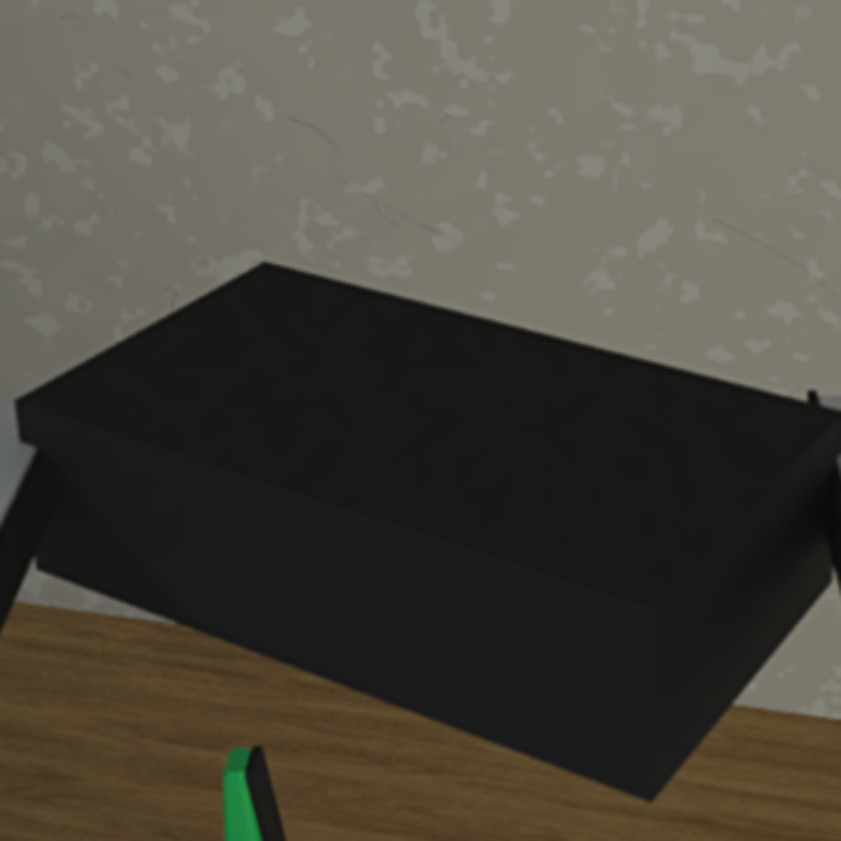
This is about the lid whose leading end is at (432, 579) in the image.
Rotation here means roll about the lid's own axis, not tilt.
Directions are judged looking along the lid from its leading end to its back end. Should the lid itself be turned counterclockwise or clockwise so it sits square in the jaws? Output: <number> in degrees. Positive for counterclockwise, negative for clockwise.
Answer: -31

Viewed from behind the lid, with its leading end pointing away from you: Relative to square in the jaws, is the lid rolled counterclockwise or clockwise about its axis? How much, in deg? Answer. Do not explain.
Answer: 31 degrees clockwise

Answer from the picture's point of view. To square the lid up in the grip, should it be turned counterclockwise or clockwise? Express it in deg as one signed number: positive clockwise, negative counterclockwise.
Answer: -31

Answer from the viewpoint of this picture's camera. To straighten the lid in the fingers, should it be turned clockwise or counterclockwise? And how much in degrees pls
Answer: 31 degrees counterclockwise
